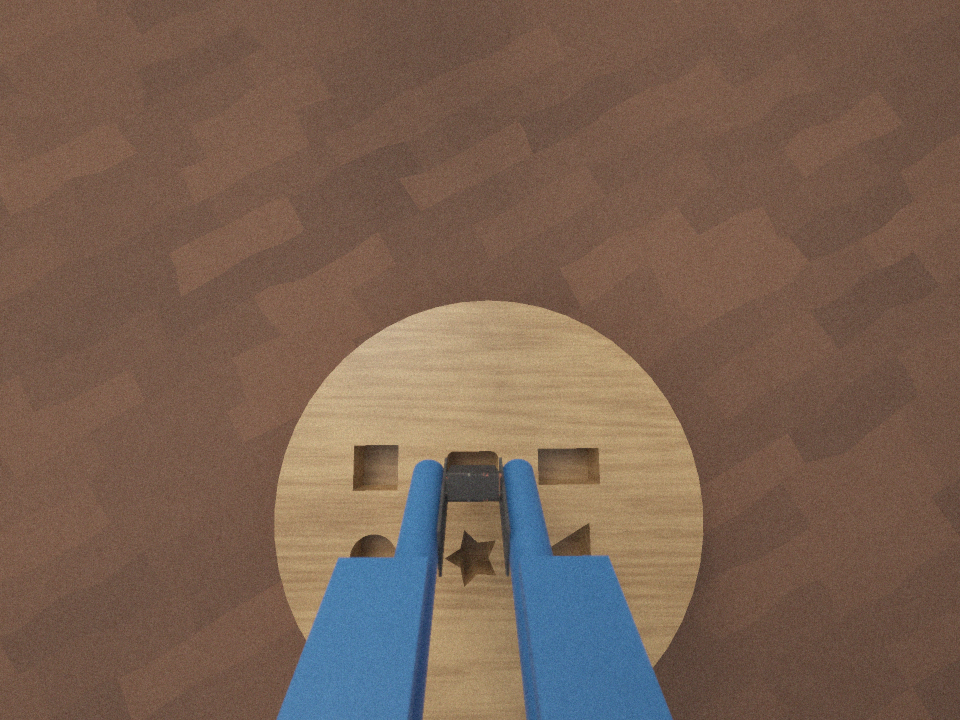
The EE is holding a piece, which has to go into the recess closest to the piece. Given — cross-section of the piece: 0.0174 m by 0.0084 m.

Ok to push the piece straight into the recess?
Yes. It's lined up and straight, so slide it straight in.
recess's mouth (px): (472, 467)
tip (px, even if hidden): (472, 476)
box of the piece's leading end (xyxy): [451, 466, 493, 485]
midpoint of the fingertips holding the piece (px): (473, 476)
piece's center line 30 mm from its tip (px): (473, 485)
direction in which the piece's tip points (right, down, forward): [-0.02, 0.15, 0.99]
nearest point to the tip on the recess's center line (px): (472, 471)
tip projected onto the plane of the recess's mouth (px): (472, 471)
